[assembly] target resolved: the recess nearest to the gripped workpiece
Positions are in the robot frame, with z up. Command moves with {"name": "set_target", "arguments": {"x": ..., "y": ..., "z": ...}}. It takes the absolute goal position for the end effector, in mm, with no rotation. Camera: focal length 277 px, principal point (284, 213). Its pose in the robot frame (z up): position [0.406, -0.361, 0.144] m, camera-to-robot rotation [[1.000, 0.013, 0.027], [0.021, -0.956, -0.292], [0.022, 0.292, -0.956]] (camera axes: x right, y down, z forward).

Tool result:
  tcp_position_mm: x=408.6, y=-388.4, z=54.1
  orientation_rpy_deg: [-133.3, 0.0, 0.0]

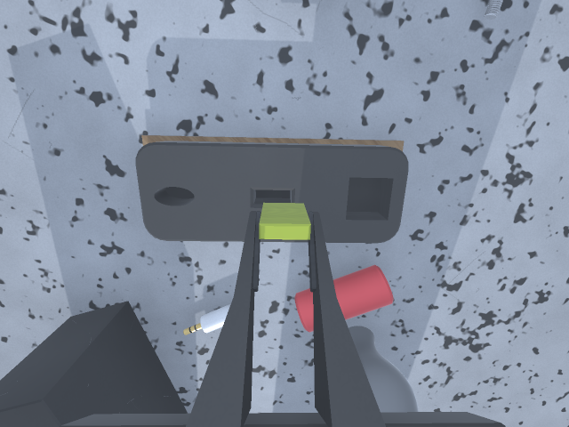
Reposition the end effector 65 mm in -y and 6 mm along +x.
{"name": "set_target", "arguments": {"x": 414.6, "y": -453.4, "z": 54.1}}
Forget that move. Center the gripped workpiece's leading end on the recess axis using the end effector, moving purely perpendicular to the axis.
{"name": "set_target", "arguments": {"x": 404.0, "y": -388.3, "z": 54.1}}
